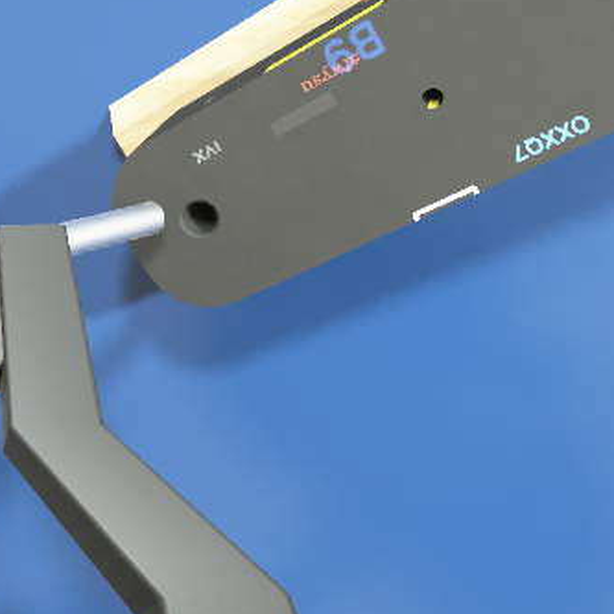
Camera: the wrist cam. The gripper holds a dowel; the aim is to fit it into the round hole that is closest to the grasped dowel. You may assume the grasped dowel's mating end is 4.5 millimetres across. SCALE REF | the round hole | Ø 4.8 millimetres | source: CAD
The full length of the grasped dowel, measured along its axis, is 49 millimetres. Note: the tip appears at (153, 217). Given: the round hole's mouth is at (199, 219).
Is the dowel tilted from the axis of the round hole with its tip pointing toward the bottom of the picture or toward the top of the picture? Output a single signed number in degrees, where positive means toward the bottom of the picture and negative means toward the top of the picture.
1
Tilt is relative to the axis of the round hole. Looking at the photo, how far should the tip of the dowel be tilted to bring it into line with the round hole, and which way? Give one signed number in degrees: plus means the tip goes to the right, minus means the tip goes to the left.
-32°
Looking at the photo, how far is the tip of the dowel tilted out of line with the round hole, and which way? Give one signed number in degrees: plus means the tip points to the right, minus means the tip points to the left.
32°
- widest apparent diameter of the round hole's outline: 35 px
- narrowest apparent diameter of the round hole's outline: 32 px
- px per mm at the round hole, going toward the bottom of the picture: 6.8
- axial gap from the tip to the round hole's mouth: 2.7 mm
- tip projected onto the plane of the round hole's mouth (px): (158, 211)
